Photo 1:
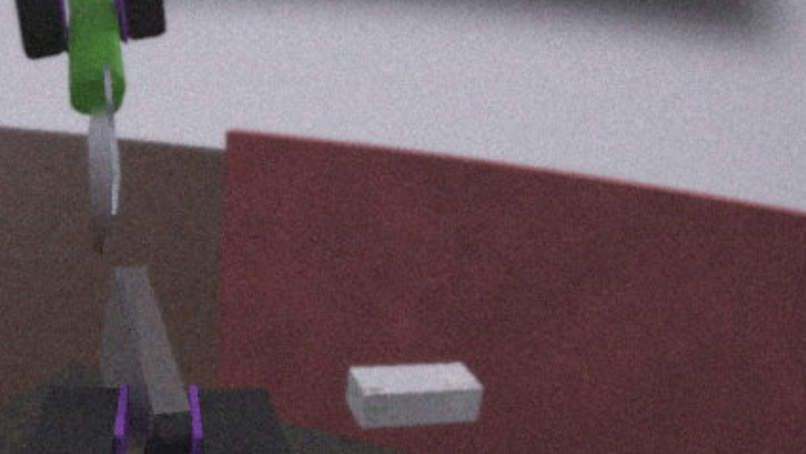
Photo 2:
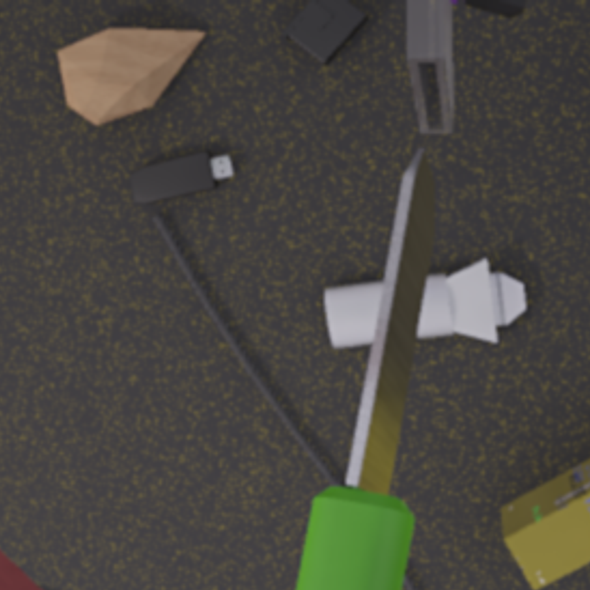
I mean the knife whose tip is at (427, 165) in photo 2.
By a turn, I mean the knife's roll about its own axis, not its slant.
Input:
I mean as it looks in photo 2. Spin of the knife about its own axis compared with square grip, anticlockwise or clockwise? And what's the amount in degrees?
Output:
15.7 degrees anticlockwise
